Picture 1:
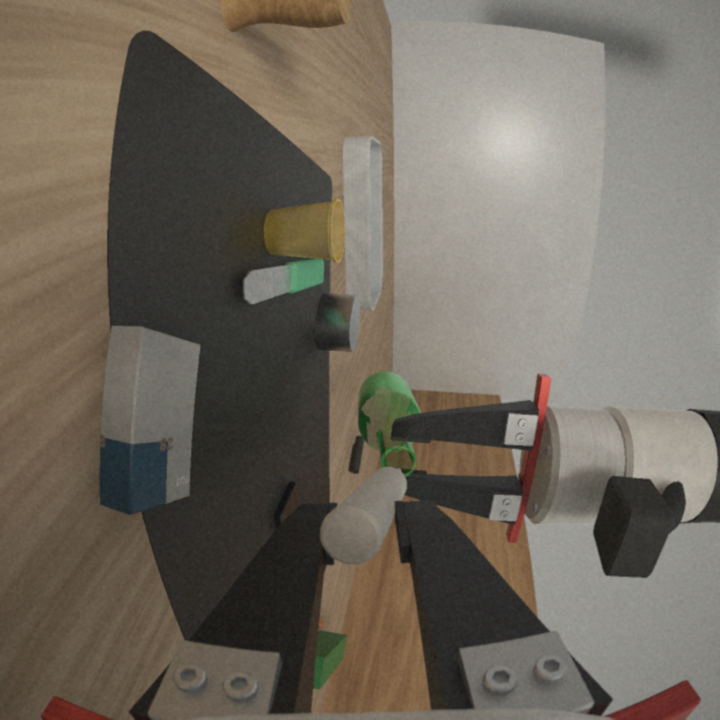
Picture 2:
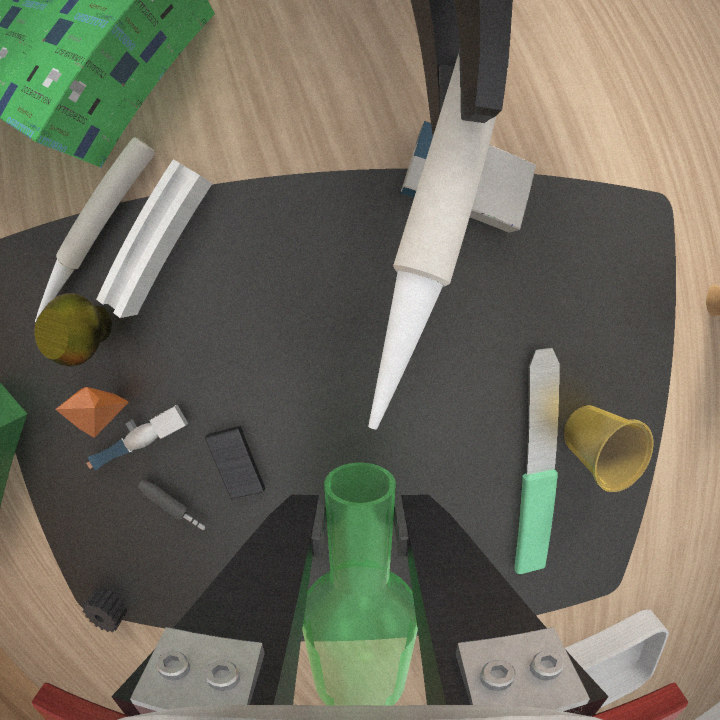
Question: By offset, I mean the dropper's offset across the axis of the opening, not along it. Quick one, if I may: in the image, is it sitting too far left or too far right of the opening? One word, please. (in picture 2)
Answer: right
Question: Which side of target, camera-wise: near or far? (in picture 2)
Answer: Far.
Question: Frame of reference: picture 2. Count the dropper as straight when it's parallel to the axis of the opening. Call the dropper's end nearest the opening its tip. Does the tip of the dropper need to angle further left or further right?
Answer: Further right
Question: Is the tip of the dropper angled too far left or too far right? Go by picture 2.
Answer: Too far left
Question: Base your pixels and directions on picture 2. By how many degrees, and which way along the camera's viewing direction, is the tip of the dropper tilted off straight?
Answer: 13° toward the camera
